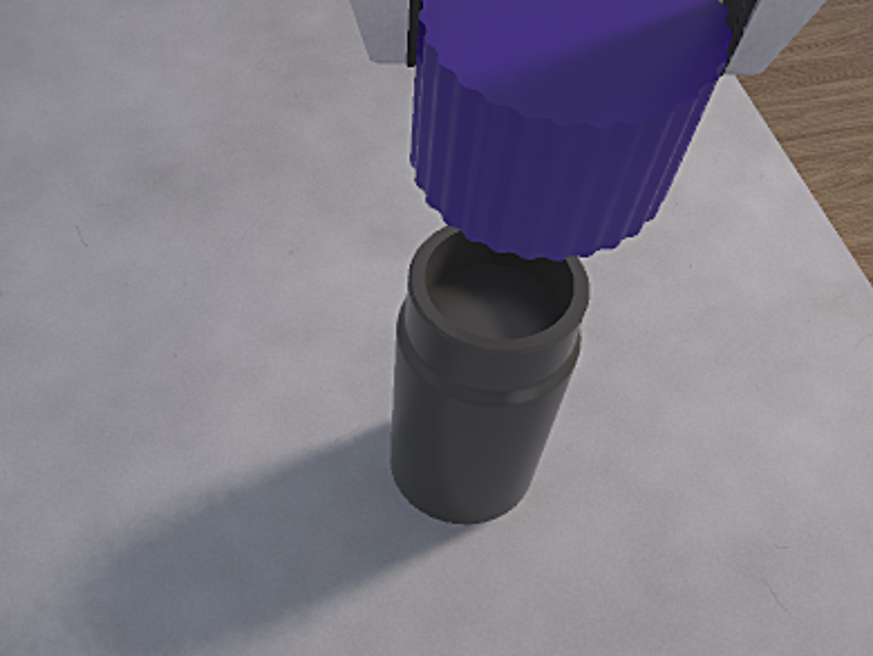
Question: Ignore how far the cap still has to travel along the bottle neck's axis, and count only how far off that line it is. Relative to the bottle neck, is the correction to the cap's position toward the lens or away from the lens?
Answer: Away from the lens

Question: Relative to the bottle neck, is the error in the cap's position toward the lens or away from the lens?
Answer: Toward the lens

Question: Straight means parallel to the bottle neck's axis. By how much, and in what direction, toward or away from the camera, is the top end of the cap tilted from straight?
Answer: 3° toward the camera

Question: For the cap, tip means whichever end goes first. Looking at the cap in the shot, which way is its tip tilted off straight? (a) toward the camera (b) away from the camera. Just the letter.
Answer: b

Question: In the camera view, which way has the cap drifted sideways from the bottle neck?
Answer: To the right

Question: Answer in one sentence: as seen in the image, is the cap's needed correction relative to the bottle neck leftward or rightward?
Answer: Its needed correction is leftward.

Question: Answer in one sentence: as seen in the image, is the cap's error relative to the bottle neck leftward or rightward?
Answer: Its error is rightward.
